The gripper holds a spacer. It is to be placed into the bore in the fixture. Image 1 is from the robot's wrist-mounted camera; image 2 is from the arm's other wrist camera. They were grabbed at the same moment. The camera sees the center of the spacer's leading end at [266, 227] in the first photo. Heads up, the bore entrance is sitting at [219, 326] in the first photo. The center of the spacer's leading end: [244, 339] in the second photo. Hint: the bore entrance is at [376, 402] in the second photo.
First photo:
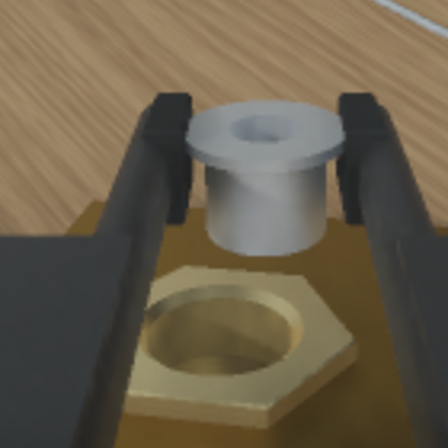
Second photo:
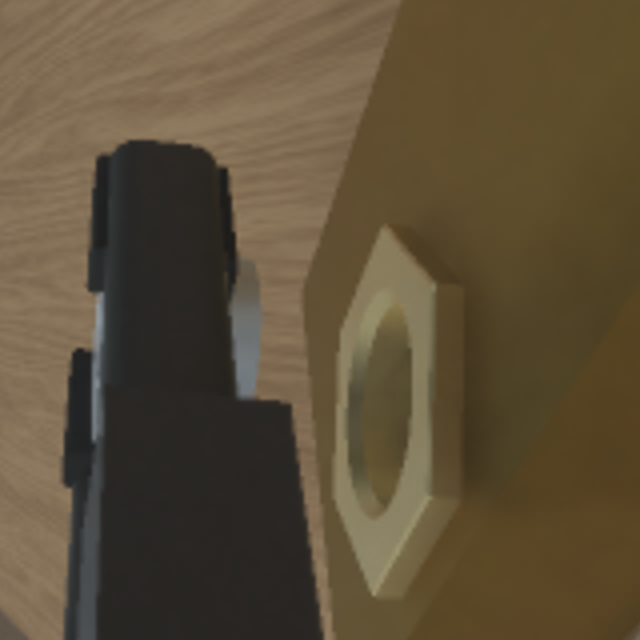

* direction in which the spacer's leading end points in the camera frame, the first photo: [0.01, 0.96, 0.28]
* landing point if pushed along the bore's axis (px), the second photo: [391, 354]
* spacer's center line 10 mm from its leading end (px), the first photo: [265, 173]
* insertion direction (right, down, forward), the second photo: [0.99, 0.10, 0.07]
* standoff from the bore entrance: 18.9 mm
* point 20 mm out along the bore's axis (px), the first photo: [218, 221]
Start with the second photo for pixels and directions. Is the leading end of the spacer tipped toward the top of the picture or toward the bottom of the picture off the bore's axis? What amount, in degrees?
2 deg up
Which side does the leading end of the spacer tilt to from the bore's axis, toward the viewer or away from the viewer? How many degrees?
1 deg away
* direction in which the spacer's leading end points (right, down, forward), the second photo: [0.99, 0.08, 0.09]
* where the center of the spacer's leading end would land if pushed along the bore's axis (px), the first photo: [266, 325]
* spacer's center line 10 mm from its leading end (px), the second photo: [165, 334]
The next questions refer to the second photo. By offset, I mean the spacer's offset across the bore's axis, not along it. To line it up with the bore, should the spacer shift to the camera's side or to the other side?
the other side
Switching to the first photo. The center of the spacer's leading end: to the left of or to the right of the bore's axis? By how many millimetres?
8.2 mm right
